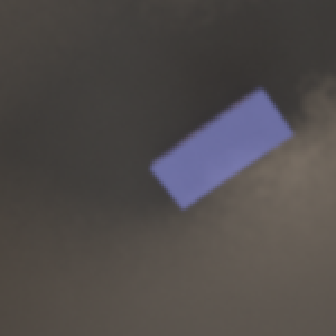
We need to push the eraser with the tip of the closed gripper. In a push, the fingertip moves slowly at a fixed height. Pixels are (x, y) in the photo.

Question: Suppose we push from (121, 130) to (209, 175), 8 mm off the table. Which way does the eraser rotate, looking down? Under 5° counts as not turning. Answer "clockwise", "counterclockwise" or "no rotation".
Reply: counterclockwise
